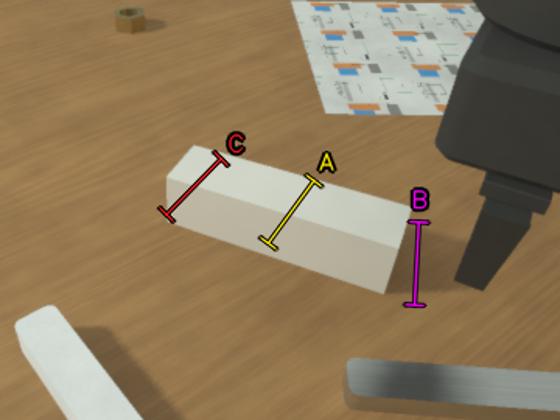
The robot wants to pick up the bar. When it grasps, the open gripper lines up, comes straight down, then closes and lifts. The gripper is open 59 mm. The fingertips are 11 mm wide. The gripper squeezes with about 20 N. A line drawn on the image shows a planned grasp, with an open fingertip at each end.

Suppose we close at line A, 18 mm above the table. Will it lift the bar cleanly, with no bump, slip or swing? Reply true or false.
true
